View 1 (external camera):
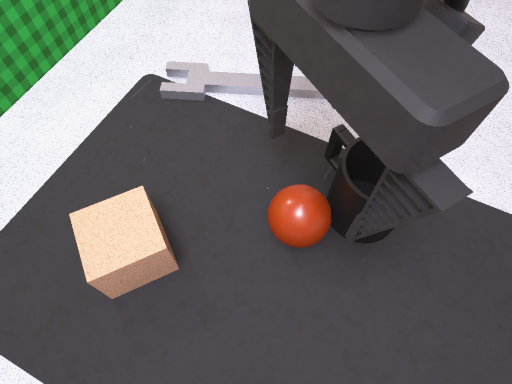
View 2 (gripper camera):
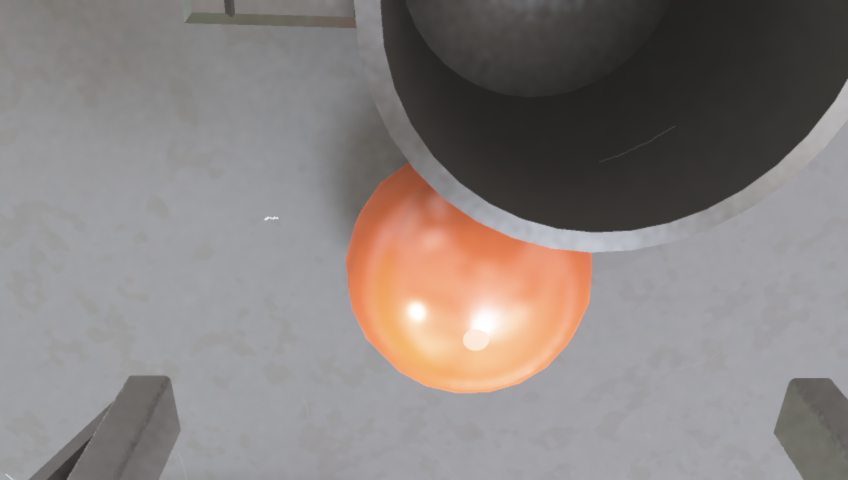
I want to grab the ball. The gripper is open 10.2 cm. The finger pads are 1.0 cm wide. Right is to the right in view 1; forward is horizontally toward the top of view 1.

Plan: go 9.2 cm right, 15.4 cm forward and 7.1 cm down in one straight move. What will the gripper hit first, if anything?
The mug
